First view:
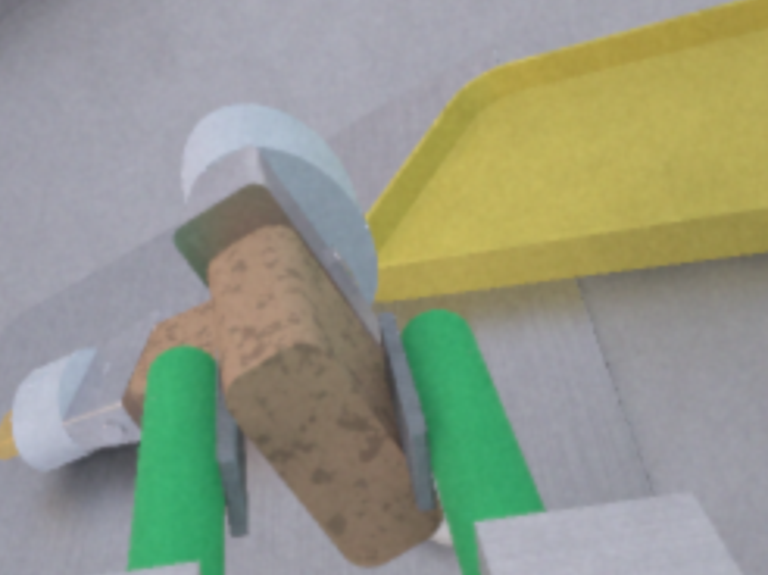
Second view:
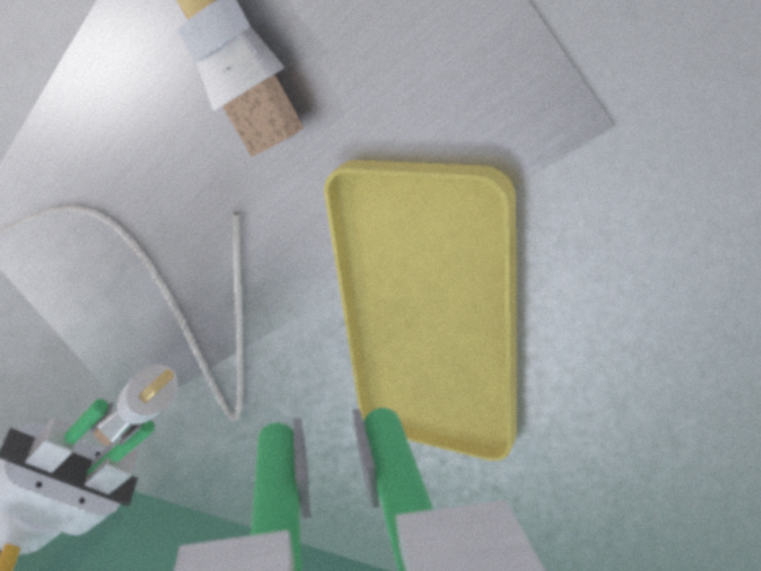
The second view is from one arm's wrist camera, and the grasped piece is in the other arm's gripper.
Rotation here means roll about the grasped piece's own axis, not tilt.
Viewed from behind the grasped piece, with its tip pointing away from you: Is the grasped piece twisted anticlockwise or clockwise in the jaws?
Anticlockwise
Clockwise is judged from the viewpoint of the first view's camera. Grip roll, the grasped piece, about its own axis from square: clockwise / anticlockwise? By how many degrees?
Anticlockwise, 24.7°
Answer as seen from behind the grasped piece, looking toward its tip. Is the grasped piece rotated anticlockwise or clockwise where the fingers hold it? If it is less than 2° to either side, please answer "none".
Anticlockwise
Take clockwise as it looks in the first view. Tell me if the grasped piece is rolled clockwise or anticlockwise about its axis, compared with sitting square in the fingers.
Anticlockwise
